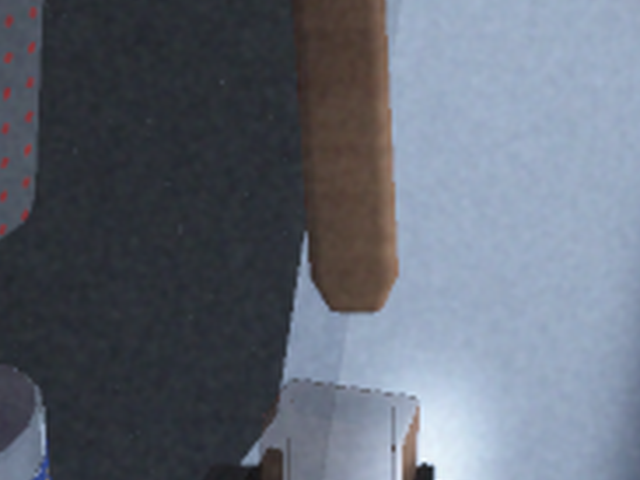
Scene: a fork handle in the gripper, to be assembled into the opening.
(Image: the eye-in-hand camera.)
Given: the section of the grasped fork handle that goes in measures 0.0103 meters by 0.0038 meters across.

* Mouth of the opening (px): (342, 407)
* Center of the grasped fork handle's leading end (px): (355, 308)
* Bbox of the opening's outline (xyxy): [290, 390, 395, 425]
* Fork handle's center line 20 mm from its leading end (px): (346, 140)
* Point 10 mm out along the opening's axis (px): (344, 325)
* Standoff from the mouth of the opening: 9.9 mm
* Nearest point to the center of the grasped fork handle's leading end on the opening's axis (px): (344, 326)
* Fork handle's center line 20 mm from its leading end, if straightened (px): (360, 141)
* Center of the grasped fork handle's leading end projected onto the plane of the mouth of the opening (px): (353, 386)
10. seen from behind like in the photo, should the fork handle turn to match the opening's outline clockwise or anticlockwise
clockwise
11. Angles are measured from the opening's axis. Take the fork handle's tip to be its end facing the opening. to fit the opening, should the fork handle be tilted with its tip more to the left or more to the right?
left
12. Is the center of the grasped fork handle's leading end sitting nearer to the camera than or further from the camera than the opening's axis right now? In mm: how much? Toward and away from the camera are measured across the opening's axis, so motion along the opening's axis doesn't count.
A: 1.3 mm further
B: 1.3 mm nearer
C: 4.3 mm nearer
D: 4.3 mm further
D
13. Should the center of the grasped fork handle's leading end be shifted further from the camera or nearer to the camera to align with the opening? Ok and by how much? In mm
4.3 mm nearer
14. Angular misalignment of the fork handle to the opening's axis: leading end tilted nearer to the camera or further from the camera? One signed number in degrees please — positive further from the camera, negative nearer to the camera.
-1
